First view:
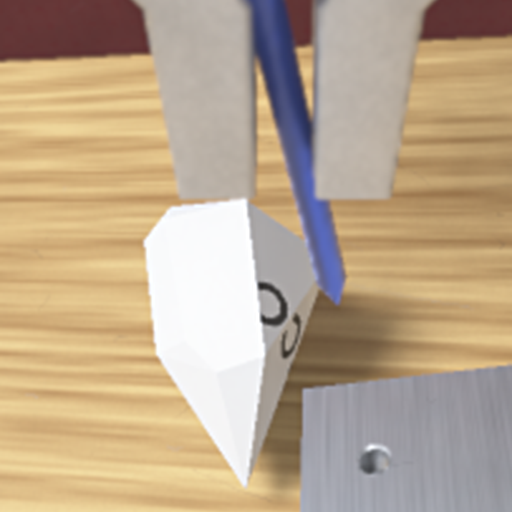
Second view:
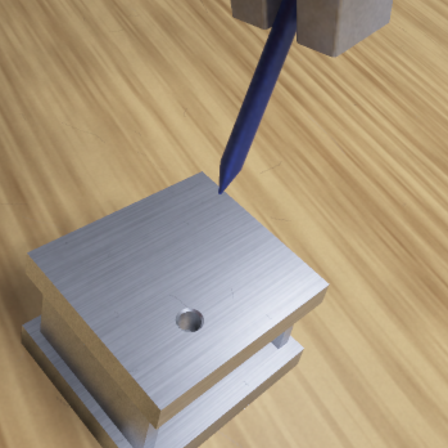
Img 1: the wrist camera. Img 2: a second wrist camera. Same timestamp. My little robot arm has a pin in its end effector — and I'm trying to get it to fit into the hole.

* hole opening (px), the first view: (373, 459)
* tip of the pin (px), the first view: (337, 302)
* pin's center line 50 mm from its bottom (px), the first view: (265, 7)
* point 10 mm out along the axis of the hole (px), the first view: (363, 416)
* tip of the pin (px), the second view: (219, 193)
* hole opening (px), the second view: (189, 320)
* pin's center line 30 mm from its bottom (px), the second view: (283, 31)
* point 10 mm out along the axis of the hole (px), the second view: (198, 284)
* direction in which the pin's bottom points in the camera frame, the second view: [-0.37, 0.87, 0.32]
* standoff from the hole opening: 32.5 mm
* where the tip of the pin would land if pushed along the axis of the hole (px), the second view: (188, 319)
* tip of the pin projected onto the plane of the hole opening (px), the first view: (375, 458)
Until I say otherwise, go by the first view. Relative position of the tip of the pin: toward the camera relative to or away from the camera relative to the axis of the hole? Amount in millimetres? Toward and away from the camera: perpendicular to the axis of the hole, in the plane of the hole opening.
away, 0.2 mm
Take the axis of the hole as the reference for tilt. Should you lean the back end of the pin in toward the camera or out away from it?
away
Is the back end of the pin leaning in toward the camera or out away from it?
toward
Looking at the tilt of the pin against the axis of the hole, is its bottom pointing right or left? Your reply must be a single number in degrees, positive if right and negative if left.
0
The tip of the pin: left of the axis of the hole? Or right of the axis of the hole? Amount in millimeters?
right, 0.3 mm
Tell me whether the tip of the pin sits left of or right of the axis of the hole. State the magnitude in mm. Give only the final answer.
right, 0.3 mm
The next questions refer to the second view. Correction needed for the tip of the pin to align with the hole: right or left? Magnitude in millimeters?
right, 0.3 mm
